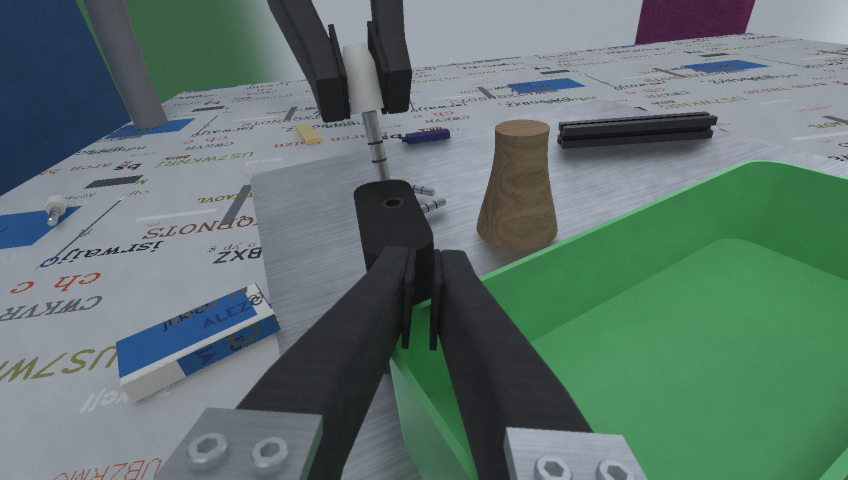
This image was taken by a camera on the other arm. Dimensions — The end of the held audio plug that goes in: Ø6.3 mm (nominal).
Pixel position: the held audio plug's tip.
[383, 181]
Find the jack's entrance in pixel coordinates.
[392, 202]
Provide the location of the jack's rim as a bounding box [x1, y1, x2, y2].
[385, 199, 400, 206]
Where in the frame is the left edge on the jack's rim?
[385, 203]
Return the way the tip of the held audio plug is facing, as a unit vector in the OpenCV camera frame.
[0.17, 0.91, 0.39]
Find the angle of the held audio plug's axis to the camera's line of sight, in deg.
76°
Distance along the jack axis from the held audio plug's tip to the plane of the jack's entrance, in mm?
10.8 mm
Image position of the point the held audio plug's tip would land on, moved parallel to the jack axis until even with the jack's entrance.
[386, 203]
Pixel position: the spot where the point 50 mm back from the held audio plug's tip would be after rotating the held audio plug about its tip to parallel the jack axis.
[366, 56]
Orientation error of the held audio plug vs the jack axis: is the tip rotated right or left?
Right
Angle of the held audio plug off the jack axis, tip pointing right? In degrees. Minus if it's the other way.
4
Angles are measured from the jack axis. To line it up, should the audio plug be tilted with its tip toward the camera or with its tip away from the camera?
Tilt it 10° with its tip away from the camera.
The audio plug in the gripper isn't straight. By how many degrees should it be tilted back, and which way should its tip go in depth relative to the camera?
10°, tip away from the camera
